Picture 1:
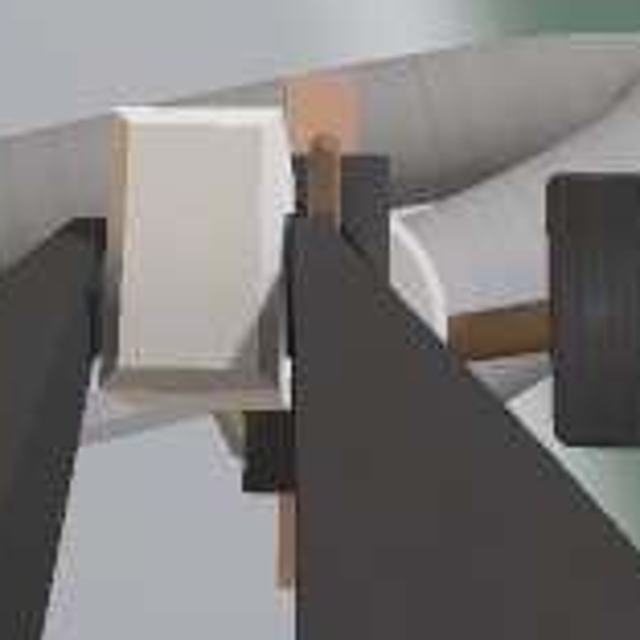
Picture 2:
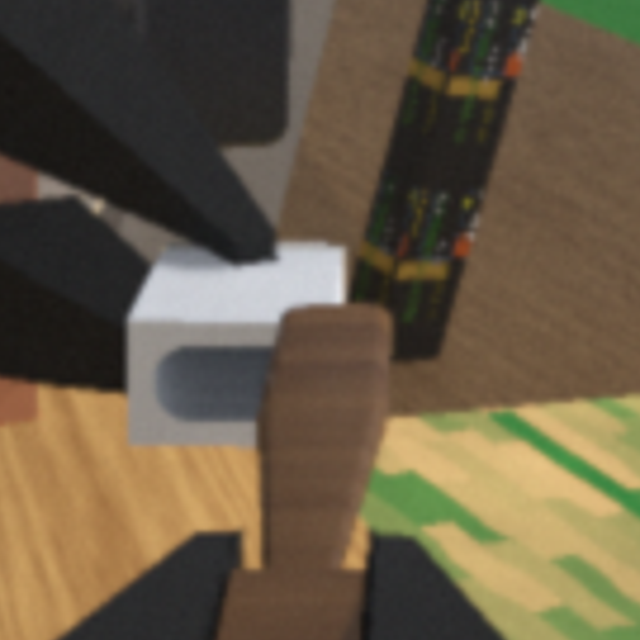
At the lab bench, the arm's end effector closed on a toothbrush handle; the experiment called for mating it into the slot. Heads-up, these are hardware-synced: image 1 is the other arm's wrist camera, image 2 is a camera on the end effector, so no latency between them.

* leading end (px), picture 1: [324, 181]
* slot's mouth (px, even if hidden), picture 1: [219, 290]
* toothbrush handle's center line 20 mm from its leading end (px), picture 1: [325, 206]
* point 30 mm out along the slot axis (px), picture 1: [233, 314]
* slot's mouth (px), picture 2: [229, 384]
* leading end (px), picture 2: [336, 313]
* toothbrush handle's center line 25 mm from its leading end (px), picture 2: [327, 376]
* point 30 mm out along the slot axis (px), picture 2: [205, 468]
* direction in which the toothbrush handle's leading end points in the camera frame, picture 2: [0.02, -0.16, 0.99]
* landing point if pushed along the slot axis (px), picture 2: [338, 295]
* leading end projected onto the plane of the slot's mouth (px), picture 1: [323, 170]
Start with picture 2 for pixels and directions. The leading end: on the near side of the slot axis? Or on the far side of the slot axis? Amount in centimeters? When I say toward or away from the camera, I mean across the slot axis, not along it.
near side, 1.49 cm
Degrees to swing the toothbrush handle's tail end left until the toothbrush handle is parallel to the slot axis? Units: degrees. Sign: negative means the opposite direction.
0
